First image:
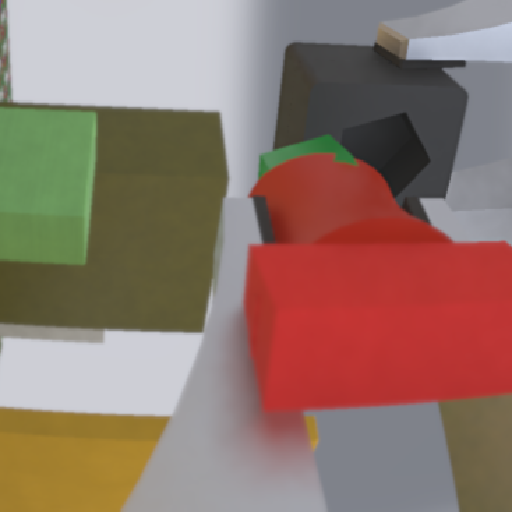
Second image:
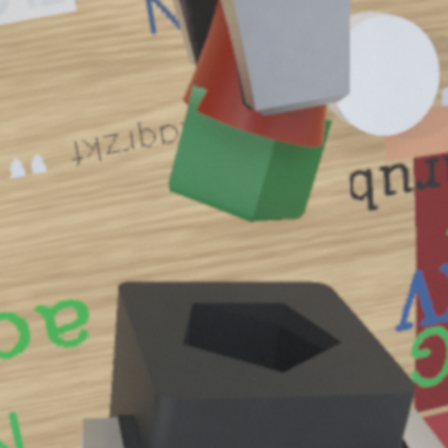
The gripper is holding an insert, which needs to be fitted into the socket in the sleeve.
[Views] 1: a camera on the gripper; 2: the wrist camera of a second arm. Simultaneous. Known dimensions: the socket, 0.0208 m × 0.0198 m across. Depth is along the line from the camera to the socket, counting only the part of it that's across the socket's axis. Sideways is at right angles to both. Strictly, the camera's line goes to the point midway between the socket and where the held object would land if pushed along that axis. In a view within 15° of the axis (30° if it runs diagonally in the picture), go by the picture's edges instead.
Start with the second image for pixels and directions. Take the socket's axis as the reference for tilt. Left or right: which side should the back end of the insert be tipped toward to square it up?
Left
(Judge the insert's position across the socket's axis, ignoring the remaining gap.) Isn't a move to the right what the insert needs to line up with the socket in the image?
Yes
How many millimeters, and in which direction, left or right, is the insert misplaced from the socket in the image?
5.6 mm, left
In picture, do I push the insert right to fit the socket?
Yes
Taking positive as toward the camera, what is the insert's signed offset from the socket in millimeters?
-17.5 mm
